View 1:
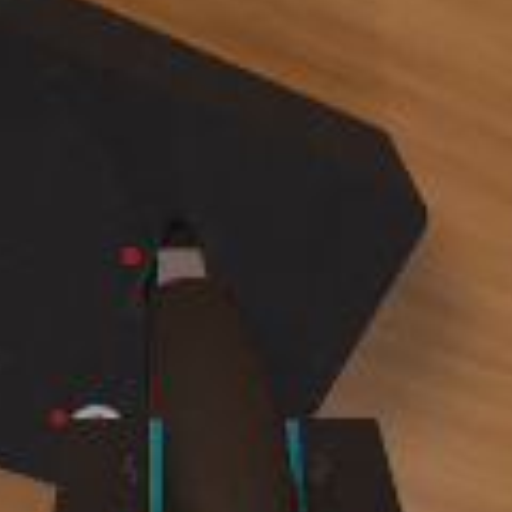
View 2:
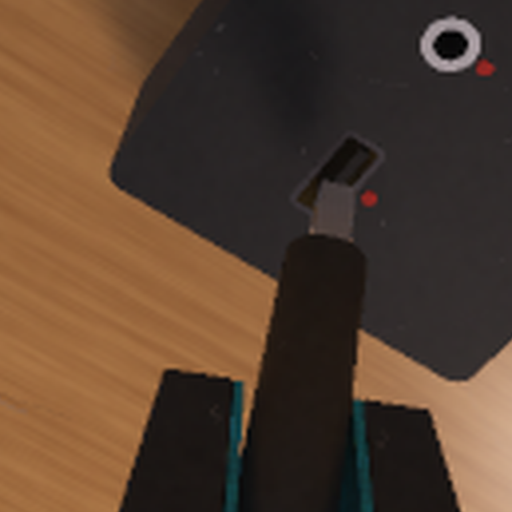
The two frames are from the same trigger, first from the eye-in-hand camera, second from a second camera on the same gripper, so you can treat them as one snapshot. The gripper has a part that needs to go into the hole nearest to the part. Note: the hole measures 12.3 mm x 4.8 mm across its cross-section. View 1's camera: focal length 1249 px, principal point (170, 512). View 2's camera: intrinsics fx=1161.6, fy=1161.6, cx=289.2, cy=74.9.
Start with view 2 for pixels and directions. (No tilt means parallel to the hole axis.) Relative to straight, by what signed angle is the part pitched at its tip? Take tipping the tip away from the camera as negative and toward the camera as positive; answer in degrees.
+3°

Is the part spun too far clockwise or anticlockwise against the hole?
anticlockwise

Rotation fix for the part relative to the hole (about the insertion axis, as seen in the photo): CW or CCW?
CW

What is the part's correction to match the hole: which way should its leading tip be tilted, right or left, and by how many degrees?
Left, 3 degrees
